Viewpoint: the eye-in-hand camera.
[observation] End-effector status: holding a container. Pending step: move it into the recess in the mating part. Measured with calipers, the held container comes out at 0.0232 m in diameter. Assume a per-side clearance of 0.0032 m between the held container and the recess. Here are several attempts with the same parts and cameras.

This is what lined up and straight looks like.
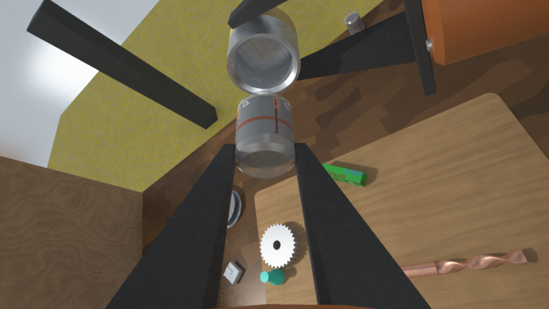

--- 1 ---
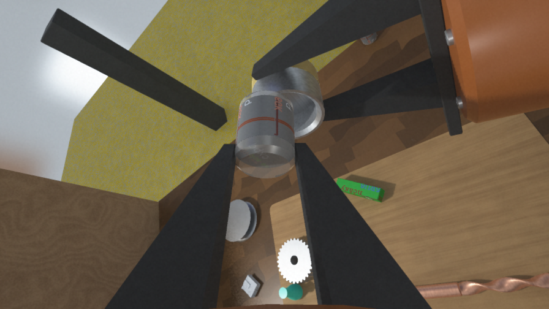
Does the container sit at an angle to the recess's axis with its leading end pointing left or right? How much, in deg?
right, 2 degrees
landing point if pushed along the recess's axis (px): (266,93)
